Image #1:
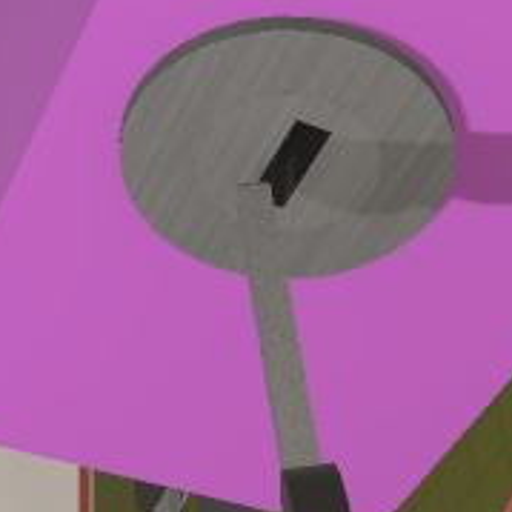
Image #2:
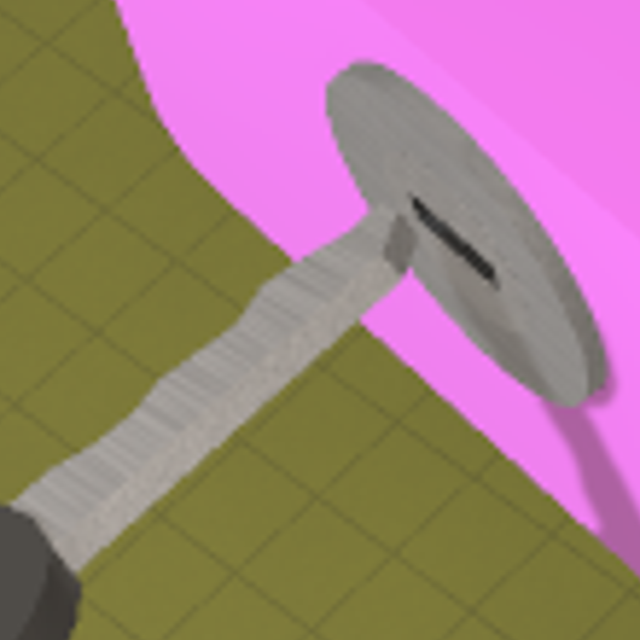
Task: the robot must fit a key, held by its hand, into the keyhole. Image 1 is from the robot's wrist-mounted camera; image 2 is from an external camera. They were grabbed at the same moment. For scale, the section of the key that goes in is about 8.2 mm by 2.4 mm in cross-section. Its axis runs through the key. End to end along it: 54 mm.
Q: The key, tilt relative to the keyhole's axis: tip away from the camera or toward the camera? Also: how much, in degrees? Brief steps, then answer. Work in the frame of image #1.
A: Tip at [251, 194]
20 mm back along its center line: [288, 400]
If it were straight, that would be at [257, 395]
The difference has a component of 7.2 px away from the camera
At about 9.03 px/mm, that's 7.2 / 9.03 = 0.8 mm
Its rear end leans asin(0.8 / 20) = 2° that way, so its tip points toward the camera
=> Toward, 2°

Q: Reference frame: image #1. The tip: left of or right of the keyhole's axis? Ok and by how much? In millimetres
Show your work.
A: Tip at [251, 194], keyhole at [289, 164]
Gap along the axis ≈ 2.0 mm
Pushed straight in, it lands at [250, 176]
Its miss has a component of 39.1 px left
Scale that way ≈ 13.04 px/mm
Offset = 39.1 / 13.04 = 3.0 mm
=> Left, 3.0 mm

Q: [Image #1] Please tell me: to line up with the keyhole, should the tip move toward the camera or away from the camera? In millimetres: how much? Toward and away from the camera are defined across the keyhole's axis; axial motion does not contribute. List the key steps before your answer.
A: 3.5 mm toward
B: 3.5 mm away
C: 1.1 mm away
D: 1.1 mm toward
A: Image #1: tip at [251, 194], keyhole at [289, 164]
Image #2: tip at [401, 219], keyhole at [455, 241]
Let g be the gap along the axis, d the offset away from image #1's camera, and s the offset to the right in image #1
s ≈ -3.0 mm
In image #1 it looks 2.1 mm out along the axis: 0.68 g + 0.73 d + 0.01 s = 2.1
In image #2 it looks 1.8 mm out along the axis: 0.97 g + 0.23 d + 0.12 s = 1.8
Solving: g = 2.0 mm, d = 1.1 mm
=> D

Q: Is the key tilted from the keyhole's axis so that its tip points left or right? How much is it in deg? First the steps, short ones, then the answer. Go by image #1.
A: Tip at [251, 194]
20 mm back along its center line: [288, 400]
If it were straight, that would be at [257, 395]
The difference has a component of 30.0 px right
At about 14.36 px/mm, that's 30.0 / 14.36 = 2.1 mm
Its rear end leans asin(2.1 / 20) = 6° that way, so its tip points left
=> Left, 6°

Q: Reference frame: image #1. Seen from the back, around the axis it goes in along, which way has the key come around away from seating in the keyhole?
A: Counterclockwise
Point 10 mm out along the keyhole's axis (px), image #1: [294, 259]
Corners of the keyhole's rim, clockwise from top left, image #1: [296, 119], [332, 132], [283, 208], [248, 196]
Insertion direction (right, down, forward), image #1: [-0.10, -0.81, 0.58]
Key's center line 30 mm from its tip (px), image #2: [29, 550]
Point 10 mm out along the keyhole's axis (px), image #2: [329, 338]
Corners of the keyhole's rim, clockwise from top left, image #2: [407, 189], [493, 265], [502, 294], [417, 218]
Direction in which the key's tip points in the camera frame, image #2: [0.70, -0.62, 0.36]
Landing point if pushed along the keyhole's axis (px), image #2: [425, 200]

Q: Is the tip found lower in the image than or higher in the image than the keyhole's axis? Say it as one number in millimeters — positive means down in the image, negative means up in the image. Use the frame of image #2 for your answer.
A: -3.2

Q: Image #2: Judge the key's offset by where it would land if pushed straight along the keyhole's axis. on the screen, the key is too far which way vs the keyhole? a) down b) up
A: b
